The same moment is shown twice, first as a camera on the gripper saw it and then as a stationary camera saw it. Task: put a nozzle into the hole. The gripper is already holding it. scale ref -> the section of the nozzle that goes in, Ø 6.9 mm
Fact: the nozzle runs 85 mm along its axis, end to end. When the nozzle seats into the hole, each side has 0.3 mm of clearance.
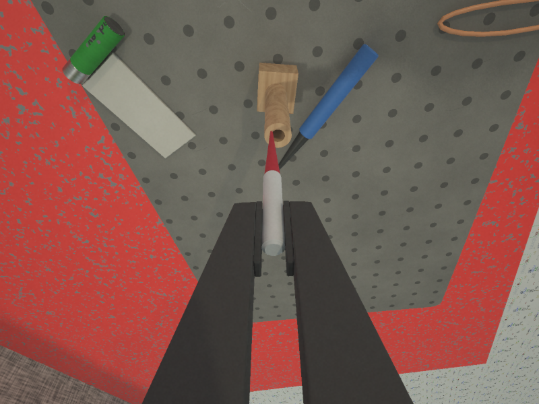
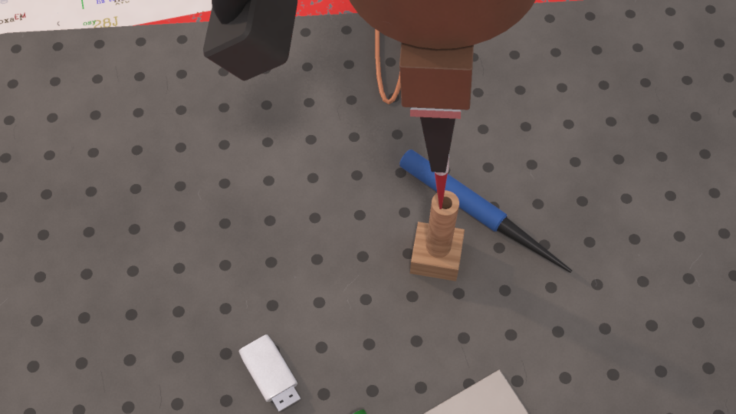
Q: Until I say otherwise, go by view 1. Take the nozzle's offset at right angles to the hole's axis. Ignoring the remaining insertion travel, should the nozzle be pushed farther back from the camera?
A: Yes.

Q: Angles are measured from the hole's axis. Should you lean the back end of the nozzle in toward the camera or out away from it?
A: away

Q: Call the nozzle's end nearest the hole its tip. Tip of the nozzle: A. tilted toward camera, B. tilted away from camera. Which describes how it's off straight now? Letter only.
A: B

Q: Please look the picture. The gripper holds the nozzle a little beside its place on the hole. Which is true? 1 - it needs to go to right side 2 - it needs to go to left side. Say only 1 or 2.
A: 1

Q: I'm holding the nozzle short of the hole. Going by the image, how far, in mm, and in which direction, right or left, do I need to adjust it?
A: 3 mm, right

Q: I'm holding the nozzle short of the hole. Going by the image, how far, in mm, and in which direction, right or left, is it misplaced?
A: 3 mm, left
